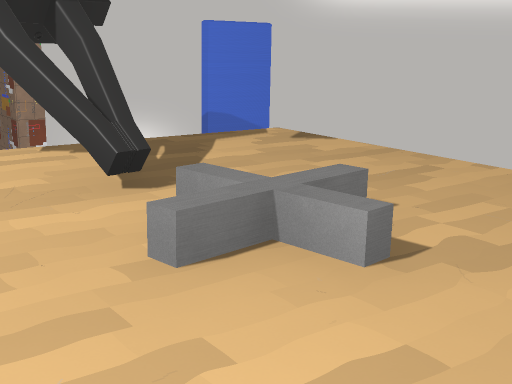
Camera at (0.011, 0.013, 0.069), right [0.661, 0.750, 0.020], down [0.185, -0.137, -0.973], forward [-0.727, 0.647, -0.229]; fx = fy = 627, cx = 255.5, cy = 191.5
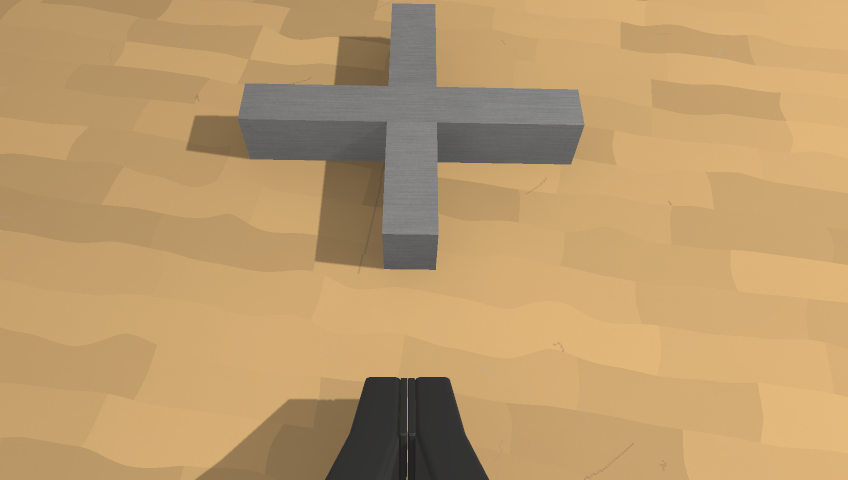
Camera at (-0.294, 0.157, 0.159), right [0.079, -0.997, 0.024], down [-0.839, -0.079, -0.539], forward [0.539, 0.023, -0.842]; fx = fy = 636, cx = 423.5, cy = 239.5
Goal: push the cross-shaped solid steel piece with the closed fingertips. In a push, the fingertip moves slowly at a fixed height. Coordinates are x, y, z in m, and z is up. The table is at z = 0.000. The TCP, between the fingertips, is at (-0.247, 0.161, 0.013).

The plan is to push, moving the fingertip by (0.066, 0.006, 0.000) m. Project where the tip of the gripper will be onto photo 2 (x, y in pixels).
(409, 179)

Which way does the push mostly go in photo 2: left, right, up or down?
up

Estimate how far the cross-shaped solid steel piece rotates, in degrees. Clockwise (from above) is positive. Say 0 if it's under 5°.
0

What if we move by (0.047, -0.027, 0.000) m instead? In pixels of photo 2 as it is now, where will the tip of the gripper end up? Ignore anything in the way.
(522, 245)

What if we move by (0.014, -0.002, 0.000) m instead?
(421, 351)

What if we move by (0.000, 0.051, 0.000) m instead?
(193, 387)

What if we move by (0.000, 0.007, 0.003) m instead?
(376, 398)
